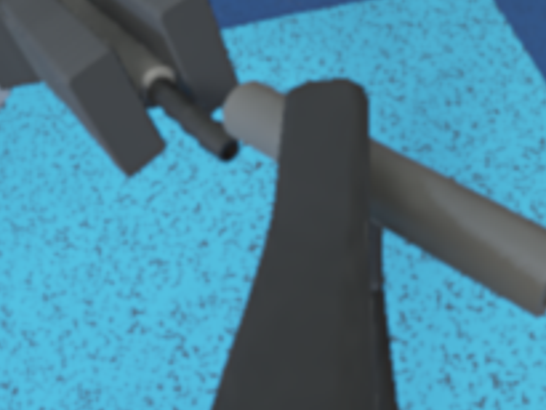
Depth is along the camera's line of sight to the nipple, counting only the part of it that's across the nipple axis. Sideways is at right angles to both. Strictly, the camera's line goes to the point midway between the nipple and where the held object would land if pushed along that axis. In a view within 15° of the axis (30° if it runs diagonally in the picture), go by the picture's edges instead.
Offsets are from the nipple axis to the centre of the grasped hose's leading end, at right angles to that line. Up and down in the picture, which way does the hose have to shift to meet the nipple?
Down
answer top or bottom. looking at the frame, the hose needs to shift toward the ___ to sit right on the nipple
bottom
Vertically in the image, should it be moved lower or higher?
Lower
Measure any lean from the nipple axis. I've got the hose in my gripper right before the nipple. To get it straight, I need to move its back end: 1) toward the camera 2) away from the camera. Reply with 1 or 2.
2
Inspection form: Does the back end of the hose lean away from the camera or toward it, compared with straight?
The back end leans 3° toward the camera.
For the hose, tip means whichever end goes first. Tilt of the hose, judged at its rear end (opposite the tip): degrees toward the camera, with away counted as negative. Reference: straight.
3°
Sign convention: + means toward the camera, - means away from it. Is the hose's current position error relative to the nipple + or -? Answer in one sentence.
The error is +.
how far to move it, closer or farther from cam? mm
farther, 3.7 mm
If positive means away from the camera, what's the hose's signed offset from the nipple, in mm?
-3.7 mm
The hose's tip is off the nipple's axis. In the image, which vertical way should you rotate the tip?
Up
